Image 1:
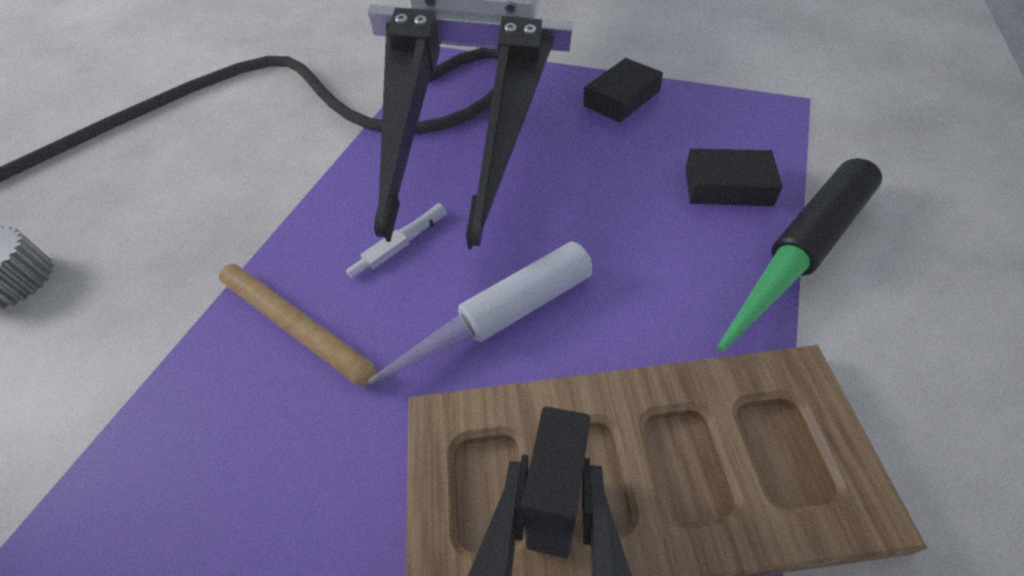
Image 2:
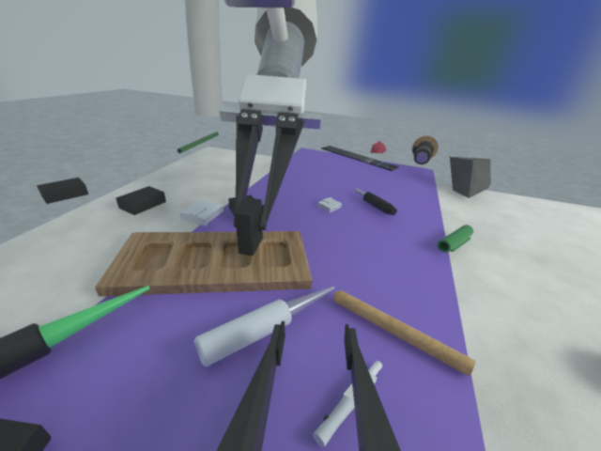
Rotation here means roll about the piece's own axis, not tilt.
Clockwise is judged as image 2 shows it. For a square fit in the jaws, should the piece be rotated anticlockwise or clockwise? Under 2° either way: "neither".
anticlockwise
